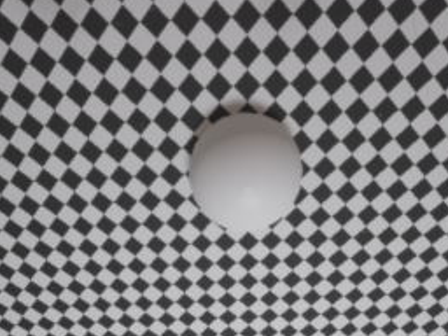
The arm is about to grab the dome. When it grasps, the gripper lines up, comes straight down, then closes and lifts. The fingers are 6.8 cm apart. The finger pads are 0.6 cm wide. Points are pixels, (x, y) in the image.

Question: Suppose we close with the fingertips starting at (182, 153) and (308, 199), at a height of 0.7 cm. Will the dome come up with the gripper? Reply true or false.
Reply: true
